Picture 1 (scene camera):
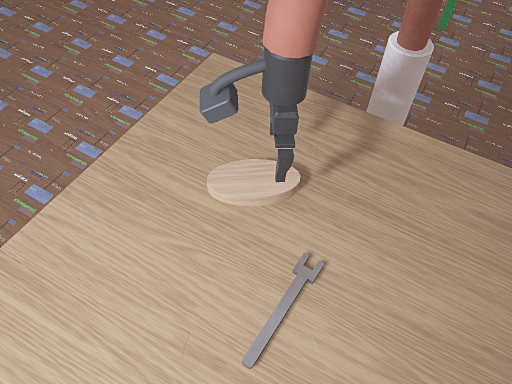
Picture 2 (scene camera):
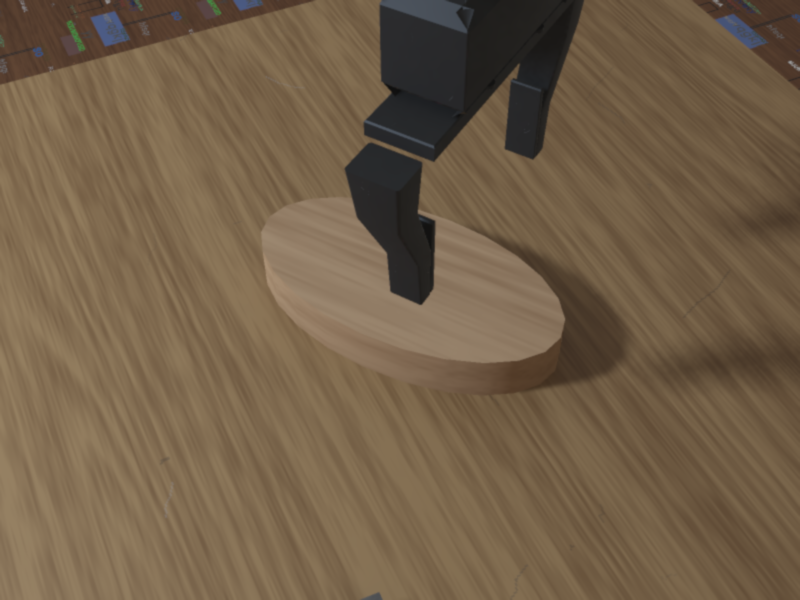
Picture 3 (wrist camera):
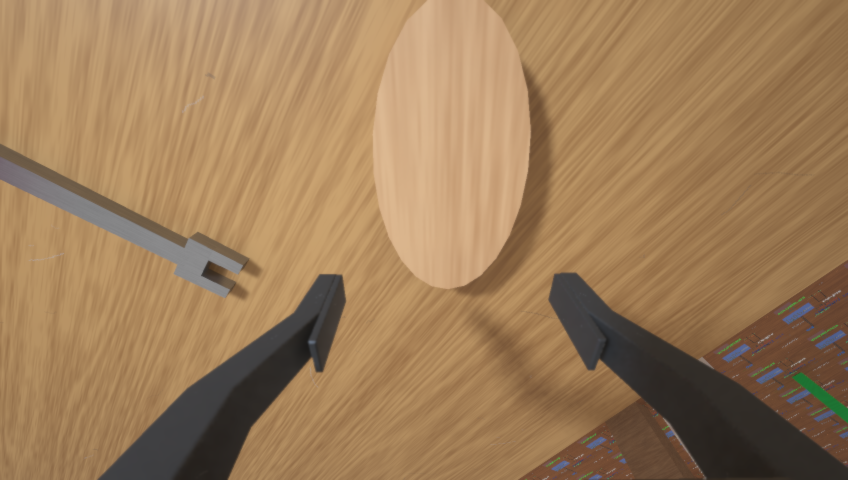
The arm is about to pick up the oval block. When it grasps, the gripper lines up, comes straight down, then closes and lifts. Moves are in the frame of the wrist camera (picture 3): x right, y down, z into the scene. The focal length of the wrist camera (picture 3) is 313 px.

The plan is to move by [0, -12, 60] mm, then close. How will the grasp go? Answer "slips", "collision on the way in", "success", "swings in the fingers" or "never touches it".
success
